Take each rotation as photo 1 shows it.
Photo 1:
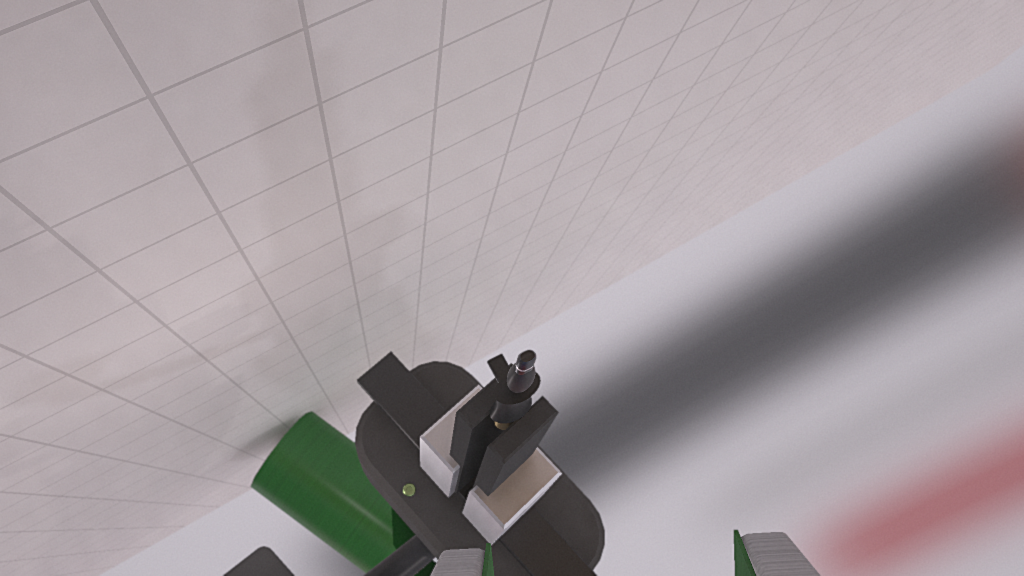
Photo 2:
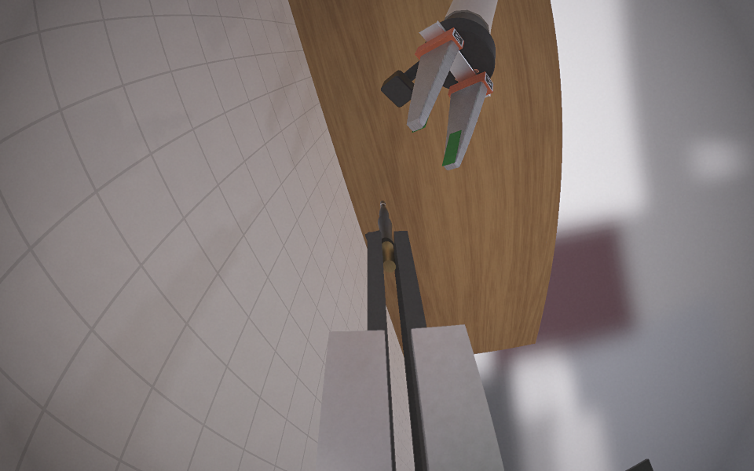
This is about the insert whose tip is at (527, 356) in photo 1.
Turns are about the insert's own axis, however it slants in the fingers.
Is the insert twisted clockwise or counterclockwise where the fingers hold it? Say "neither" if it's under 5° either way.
Clockwise

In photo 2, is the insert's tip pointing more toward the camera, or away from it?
Away

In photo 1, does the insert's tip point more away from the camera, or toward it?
Toward

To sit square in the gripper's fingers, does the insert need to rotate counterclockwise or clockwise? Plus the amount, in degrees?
Counterclockwise, 15.0°
